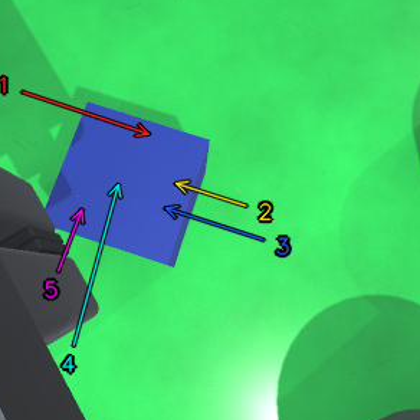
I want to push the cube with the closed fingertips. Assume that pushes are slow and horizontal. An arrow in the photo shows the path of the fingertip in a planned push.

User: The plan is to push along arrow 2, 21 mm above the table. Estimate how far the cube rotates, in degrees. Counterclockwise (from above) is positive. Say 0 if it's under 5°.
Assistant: 27
